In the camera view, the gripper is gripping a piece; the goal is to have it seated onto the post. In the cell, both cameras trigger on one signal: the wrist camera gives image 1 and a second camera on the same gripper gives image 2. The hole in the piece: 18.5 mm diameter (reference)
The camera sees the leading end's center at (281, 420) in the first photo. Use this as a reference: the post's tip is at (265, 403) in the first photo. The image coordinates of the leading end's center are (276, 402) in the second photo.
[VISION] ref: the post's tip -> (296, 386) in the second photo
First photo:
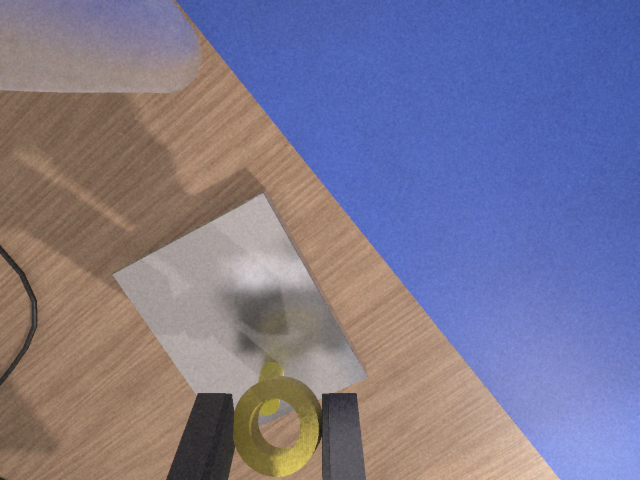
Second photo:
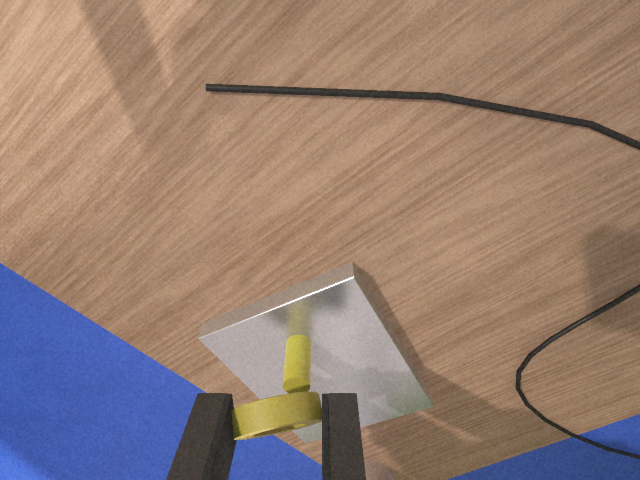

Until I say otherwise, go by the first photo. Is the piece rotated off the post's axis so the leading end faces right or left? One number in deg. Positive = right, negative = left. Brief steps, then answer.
Leading end at (281, 420)
10 mm back along its center line: (273, 427)
If it were straight, that would be at (279, 441)
The difference has a component of 7.9 px left
At about 2.91 px/mm, that's 7.9 / 2.91 = 2.7 mm
Its tail end leans asin(2.7 / 10) = 16° that way, so its leading end points right
So: 16
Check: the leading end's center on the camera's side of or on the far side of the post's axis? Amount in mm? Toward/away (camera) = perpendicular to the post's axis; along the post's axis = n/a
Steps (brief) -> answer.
The first photo: leading end at (281, 420), post at (265, 403)
The second photo: leading end at (276, 402), post at (296, 386)
Let g be the gap along the axis, d the offset away from the first photo's camera, and s the offset to the right in the first photo
s ≈ 7.0 mm
In the first photo it looks 4.7 mm out along the axis: 0.61 g + 0.79 d - 0.03 s = 4.7
In the second photo it looks 5.7 mm out along the axis: 0.82 g - 0.58 d - 0.06 s = 5.7
Solving: g = 7.7 mm, d = 0.3 mm
So: 0.3 mm to the far side
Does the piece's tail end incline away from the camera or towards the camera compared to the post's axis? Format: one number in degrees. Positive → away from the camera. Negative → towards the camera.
-25
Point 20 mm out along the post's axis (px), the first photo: (258, 442)
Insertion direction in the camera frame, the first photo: [0.00, -0.25, 0.97]
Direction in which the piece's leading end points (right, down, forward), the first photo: [0.20, 0.21, 0.96]
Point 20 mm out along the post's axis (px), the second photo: (293, 438)
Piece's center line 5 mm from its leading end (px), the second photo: (278, 417)
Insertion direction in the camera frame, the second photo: [0.00, -0.56, 0.83]
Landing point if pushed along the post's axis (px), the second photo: (277, 384)
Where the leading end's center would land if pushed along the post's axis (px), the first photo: (283, 407)
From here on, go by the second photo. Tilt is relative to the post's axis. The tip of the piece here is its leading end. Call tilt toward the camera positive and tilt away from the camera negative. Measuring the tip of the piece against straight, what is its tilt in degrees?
+26°
